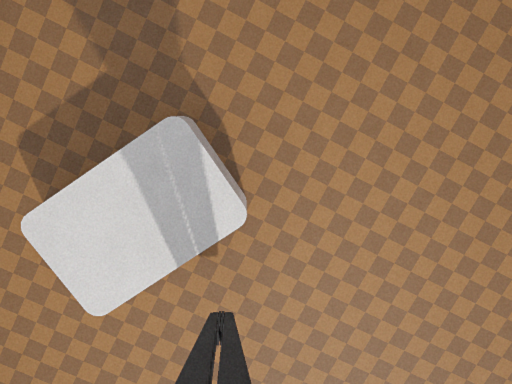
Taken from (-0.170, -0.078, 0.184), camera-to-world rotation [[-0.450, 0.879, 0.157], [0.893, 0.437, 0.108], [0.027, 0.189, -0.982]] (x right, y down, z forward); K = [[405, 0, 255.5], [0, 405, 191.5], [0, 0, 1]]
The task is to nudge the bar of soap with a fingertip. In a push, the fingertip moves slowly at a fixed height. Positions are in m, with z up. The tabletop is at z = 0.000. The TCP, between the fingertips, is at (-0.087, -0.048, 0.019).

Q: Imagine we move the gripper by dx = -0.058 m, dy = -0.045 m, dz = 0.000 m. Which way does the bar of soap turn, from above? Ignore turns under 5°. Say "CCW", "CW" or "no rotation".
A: CCW

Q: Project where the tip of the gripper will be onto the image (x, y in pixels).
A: (183, 152)

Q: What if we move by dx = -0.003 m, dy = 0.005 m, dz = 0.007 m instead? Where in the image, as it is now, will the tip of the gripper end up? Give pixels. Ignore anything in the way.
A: (233, 325)

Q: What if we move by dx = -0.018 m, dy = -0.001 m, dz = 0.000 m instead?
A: (238, 283)

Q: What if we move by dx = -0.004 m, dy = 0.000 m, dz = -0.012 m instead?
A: (227, 296)

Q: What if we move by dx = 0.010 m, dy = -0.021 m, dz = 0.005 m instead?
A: (166, 324)

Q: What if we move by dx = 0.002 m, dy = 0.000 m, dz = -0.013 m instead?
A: (221, 307)
